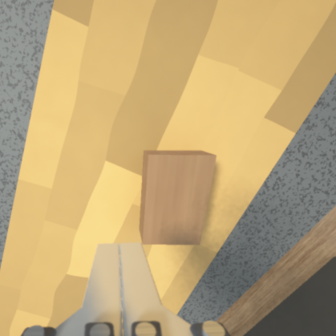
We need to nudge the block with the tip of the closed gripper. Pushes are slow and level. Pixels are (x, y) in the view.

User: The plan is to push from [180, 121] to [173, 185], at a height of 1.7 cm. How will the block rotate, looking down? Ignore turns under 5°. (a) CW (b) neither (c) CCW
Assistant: b
